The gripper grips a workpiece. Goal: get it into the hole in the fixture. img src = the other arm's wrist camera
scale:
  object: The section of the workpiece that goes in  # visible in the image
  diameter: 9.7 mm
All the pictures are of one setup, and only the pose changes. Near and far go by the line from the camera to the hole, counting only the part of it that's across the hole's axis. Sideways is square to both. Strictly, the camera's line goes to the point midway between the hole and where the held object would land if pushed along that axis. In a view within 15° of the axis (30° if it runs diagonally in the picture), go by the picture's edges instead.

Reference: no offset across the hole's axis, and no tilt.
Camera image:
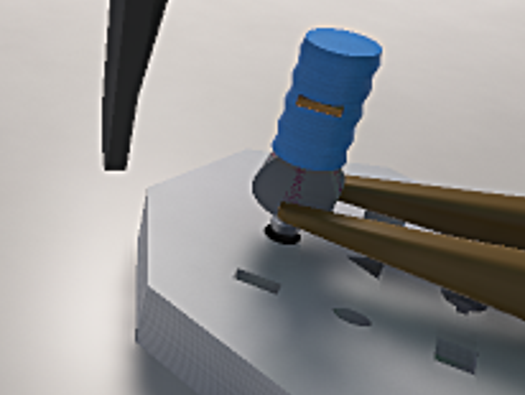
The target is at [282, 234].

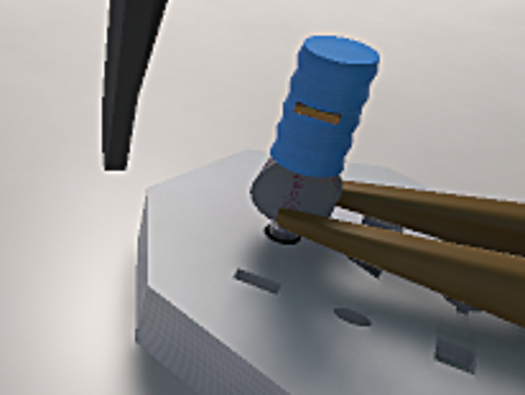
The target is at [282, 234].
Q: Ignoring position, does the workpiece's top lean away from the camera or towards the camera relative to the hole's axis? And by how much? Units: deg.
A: 0°
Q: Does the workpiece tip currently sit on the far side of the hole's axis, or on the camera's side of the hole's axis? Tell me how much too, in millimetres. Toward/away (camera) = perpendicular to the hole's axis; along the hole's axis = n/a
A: 0.0 mm
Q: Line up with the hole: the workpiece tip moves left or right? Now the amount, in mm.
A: 0.0 mm
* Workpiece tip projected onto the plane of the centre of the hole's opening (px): [282, 233]

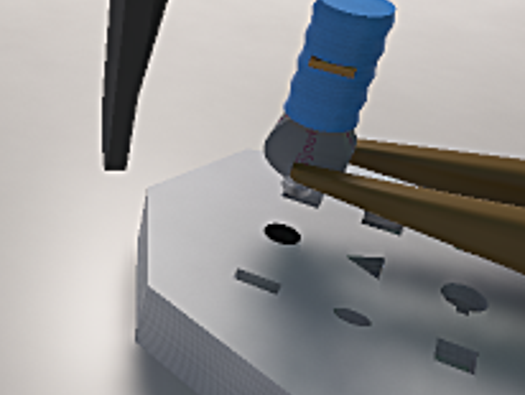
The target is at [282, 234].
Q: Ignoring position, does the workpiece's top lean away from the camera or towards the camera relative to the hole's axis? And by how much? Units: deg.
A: 3° towards
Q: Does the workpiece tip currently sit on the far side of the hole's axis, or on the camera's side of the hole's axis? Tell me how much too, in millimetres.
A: 8.3 mm to the far side
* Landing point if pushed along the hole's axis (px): [285, 221]

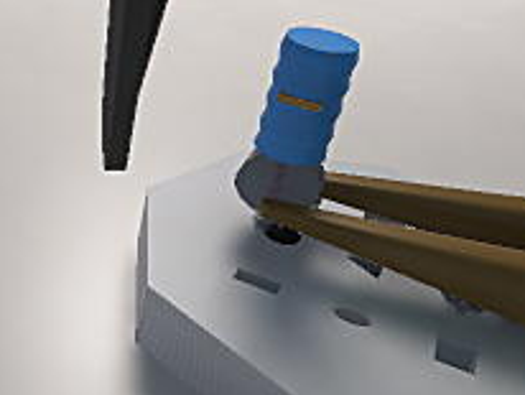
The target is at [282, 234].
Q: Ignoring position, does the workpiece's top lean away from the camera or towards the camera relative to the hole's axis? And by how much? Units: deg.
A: 2° away
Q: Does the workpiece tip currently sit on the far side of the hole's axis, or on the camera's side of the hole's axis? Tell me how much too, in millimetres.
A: 2.6 mm to the far side
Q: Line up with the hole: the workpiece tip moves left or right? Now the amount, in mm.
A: 5.5 mm right
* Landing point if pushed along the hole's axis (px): [266, 224]

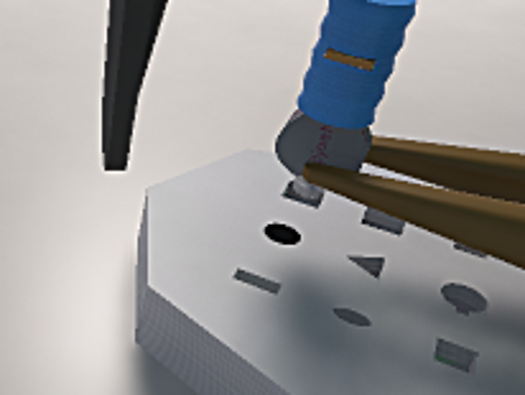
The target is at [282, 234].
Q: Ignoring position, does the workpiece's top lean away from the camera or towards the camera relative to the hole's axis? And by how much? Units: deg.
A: 1° towards
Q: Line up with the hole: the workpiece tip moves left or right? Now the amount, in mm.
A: 3.0 mm left
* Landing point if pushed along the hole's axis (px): [292, 236]

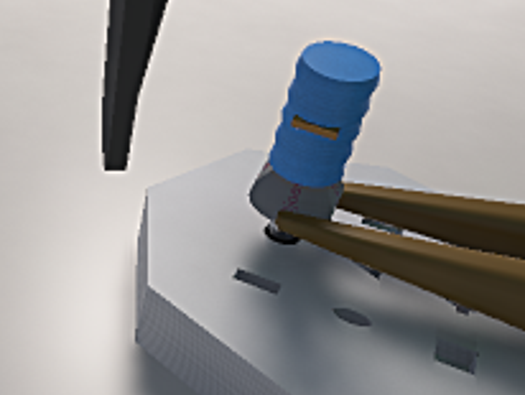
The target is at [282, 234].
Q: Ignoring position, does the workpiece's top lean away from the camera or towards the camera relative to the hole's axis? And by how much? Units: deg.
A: 9° towards
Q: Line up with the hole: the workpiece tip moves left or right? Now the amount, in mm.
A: 0.1 mm right
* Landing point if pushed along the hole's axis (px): [282, 233]

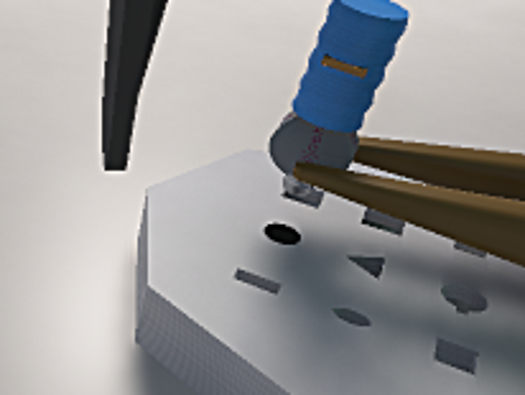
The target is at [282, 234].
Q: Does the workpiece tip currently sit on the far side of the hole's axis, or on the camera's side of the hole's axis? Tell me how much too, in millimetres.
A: 12.5 mm to the far side
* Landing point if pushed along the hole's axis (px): [287, 214]

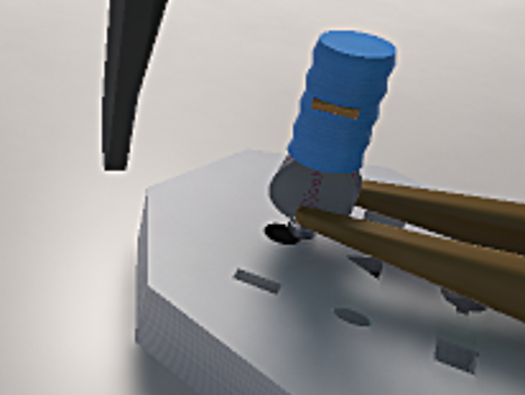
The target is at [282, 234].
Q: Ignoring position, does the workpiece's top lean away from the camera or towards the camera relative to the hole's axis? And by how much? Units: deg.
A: 0°
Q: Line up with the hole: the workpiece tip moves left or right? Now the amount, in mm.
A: 5.6 mm left
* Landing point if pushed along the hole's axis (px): [300, 238]
